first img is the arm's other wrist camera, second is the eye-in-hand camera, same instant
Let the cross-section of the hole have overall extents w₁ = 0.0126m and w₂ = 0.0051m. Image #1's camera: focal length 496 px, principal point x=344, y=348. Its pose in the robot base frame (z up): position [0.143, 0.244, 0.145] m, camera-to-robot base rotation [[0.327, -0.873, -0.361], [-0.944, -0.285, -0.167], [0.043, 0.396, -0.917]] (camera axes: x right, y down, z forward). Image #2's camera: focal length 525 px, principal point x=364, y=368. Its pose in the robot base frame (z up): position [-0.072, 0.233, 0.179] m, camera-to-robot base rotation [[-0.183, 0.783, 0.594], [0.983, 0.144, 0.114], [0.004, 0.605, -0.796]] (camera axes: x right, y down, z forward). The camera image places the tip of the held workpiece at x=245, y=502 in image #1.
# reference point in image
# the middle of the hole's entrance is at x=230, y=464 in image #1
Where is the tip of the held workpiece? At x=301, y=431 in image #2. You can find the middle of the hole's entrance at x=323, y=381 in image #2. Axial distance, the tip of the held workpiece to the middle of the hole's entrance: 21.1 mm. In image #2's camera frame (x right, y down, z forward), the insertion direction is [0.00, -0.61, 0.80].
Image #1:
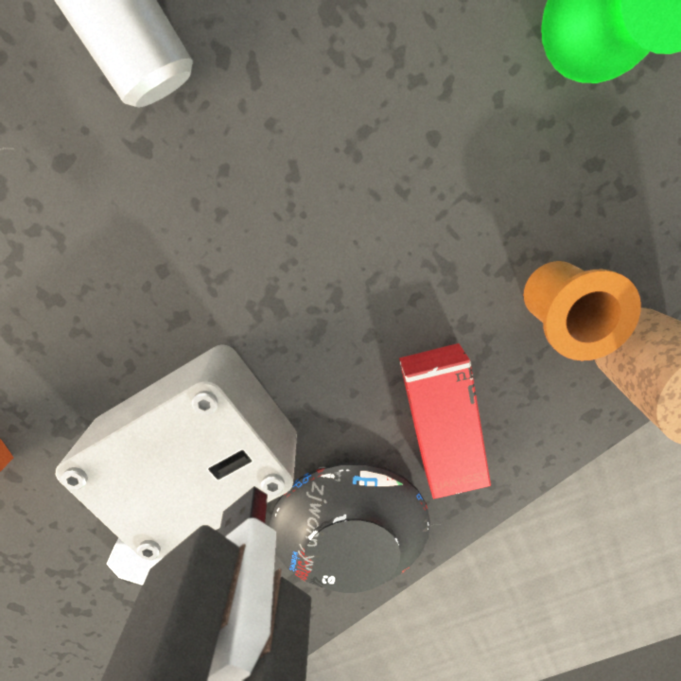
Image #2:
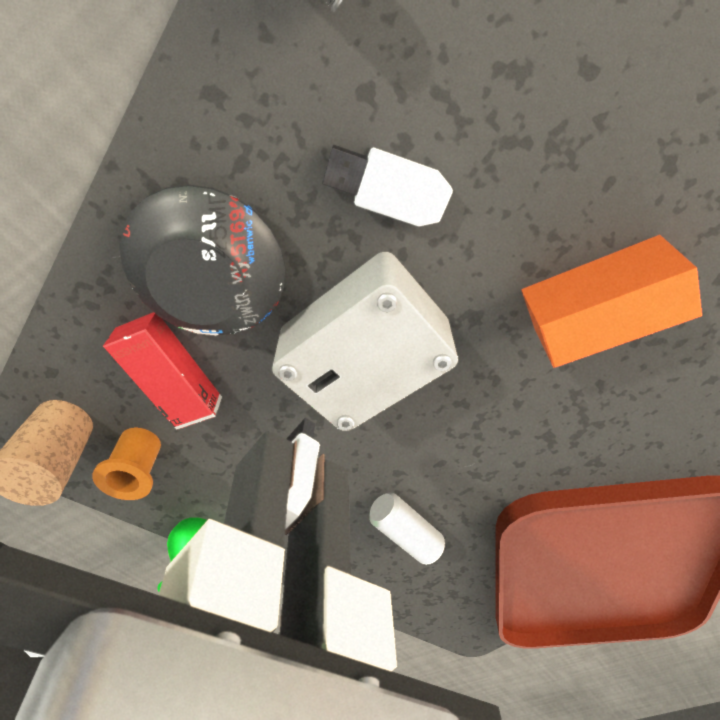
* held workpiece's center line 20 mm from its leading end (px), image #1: x=235, y=574
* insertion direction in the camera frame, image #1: [-0.04, -0.40, 0.92]
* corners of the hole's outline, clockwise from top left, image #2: x=306, y=385, x=331, y=368, x=340, y=377, x=315, y=393
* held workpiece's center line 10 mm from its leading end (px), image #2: x=296, y=449
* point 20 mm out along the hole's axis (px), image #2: x=320, y=417
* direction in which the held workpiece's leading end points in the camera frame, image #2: [0.03, -0.52, 0.86]
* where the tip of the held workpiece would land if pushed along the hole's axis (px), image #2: x=306, y=392
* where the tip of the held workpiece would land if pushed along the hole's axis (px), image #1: x=255, y=452

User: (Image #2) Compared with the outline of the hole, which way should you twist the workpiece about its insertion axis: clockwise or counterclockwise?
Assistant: Twist it clockwise.

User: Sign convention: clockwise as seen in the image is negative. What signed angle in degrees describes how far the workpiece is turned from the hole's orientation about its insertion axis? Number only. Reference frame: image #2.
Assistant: 13.3

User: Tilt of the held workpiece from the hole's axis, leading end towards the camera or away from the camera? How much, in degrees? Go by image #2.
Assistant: 5.7° away

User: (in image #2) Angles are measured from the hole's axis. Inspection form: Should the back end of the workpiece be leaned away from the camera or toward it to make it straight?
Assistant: The back end should be leaned 5.7° away from the camera.

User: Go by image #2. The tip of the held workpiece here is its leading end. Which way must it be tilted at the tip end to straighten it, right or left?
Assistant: left

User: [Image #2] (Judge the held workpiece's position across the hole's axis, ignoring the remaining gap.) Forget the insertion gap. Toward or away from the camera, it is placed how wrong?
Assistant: Too far away from the camera
